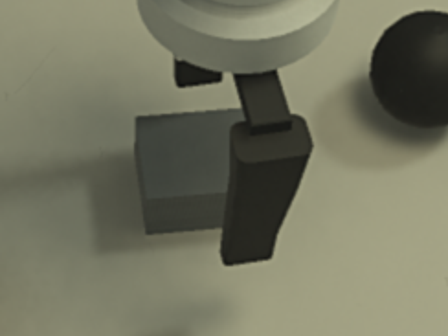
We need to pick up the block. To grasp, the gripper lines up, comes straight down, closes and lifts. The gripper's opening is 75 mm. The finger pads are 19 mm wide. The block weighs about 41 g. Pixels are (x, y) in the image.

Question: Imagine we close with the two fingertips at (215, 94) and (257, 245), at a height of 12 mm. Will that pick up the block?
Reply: Yes.
